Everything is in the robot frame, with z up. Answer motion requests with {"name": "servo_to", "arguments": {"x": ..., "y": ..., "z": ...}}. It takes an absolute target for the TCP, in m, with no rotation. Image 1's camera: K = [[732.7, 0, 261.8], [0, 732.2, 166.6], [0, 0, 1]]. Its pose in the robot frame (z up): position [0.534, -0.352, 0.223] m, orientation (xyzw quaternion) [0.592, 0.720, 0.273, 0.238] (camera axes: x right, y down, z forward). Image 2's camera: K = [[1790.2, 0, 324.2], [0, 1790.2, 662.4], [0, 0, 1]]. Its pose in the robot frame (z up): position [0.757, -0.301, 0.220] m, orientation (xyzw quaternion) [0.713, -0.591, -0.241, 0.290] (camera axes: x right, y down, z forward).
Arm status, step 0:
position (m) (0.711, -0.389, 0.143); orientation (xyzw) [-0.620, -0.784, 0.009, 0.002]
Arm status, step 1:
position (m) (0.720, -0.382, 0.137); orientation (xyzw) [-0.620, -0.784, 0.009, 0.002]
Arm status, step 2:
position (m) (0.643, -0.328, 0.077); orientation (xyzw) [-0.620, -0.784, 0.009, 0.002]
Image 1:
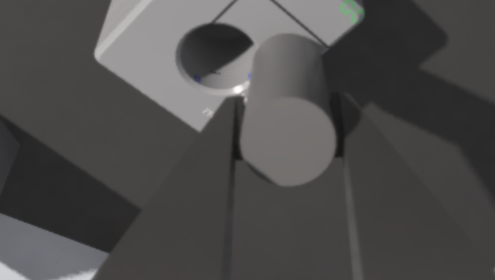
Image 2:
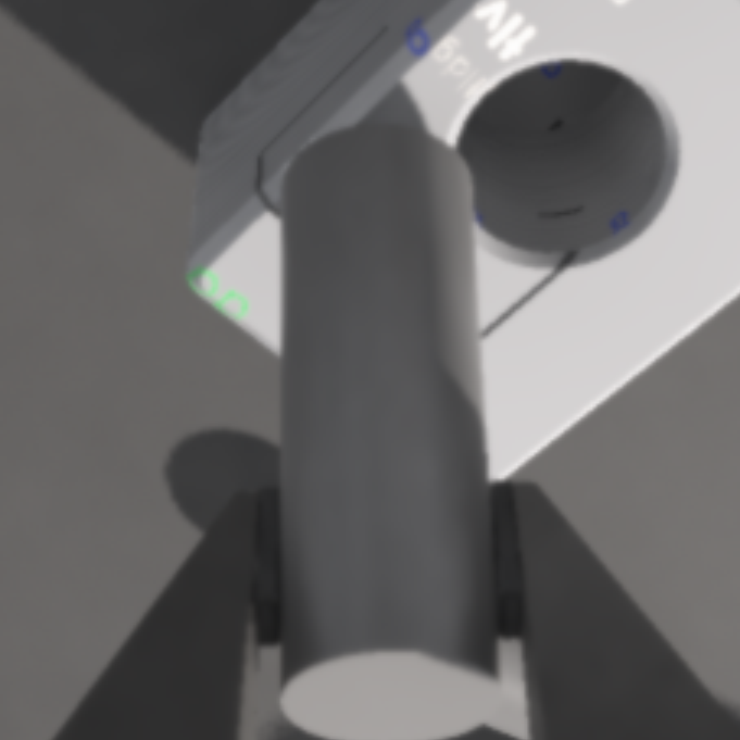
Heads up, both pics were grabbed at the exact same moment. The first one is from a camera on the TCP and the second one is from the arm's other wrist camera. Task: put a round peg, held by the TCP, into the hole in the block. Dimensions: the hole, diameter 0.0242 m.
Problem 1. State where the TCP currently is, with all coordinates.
(0.643, -0.328, 0.077)
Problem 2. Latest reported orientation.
[-0.620, -0.784, 0.009, 0.002]
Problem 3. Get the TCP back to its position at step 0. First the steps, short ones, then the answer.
Now at (0.643, -0.328, 0.077)
Move by (0.068, -0.061, 0.066)
x: 0.643 + 0.068 = 0.711
y: -0.328 - 0.061 = -0.389
z: 0.077 + 0.066 = 0.143
Final answer: {"name": "servo_to", "arguments": {"x": 0.711, "y": -0.389, "z": 0.143}}
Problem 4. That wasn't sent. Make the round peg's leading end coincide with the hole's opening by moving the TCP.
{"name": "servo_to", "arguments": {"x": 0.647, "y": -0.348, "z": 0.072}}
